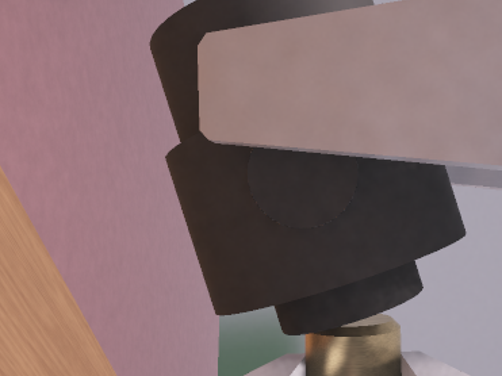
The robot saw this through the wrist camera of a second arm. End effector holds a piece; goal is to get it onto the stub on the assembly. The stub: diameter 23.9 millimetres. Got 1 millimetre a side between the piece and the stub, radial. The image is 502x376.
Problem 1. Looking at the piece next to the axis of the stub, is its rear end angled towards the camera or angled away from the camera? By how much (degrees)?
Away, 0.2°
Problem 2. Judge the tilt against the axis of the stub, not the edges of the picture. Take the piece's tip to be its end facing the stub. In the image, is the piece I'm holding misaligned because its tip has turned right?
Yes
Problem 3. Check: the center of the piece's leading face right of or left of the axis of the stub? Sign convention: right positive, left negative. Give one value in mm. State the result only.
0.2
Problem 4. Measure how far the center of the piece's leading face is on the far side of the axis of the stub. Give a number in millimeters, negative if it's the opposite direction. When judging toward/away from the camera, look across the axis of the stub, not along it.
-14.7
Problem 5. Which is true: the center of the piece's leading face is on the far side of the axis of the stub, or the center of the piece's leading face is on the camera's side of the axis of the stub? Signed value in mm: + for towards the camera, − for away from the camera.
14.7
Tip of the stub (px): (352, 318)
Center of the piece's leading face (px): (353, 309)
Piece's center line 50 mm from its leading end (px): (285, 96)
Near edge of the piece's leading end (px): (353, 322)
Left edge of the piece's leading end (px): (283, 331)
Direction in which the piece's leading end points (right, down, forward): [0.30, 0.95, 0.02]
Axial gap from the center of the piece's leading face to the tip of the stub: 4.8 mm
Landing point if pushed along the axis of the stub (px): (353, 330)
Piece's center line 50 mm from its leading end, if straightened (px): (348, 86)
